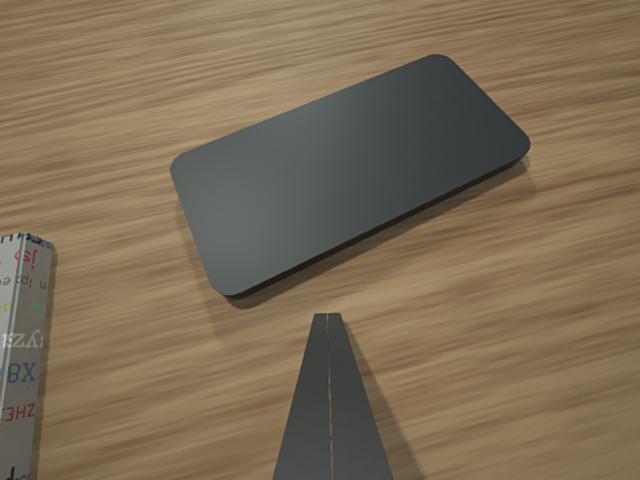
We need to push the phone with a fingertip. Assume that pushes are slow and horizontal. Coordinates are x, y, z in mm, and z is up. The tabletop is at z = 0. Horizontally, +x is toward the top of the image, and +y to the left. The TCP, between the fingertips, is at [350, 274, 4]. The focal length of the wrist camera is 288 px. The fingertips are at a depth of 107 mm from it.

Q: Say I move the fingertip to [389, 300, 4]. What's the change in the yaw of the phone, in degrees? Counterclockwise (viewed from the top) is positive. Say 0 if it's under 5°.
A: -15

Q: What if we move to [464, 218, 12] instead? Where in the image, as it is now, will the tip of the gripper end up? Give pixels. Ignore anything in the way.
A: [439, 76]

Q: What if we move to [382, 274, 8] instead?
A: [326, 233]

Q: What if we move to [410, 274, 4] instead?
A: [326, 180]

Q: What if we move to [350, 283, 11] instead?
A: [300, 314]

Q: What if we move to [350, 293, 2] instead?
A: [276, 318]
